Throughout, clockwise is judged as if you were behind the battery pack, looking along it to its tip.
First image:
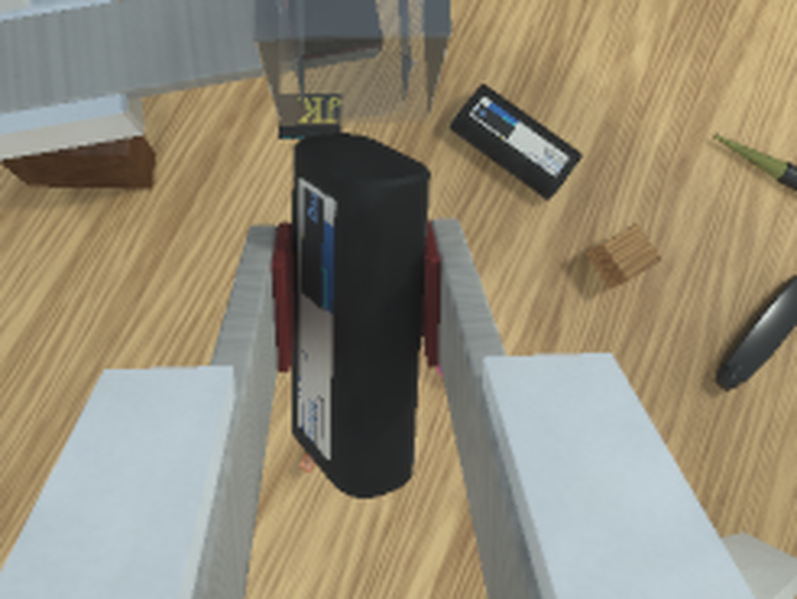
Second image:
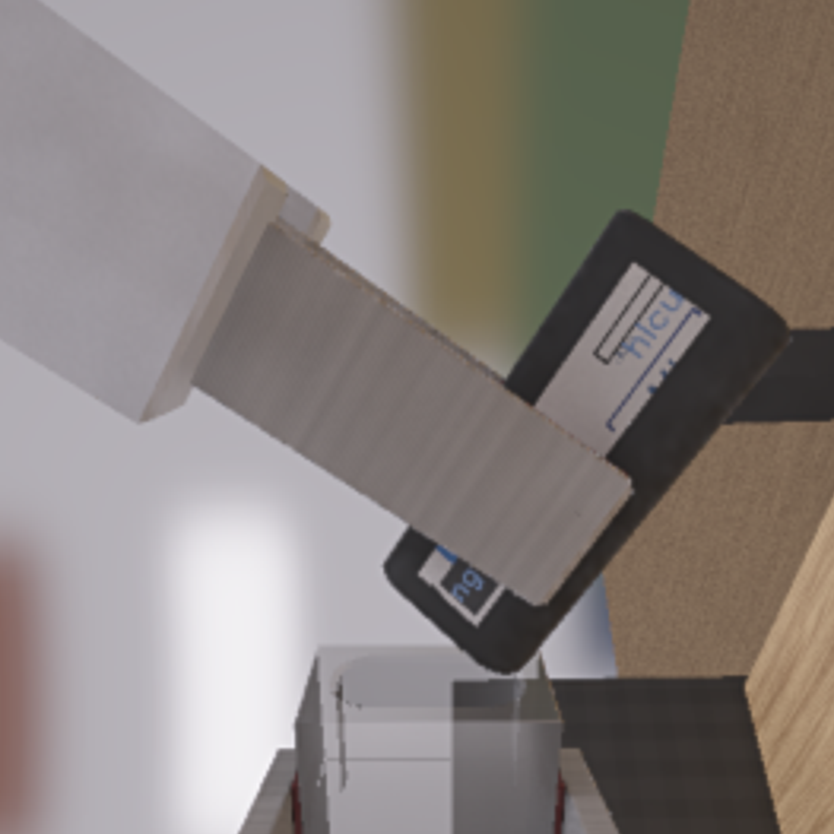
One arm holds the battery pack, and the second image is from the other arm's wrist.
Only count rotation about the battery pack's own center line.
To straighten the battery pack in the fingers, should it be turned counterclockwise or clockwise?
counterclockwise

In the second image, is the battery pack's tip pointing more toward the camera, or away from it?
away
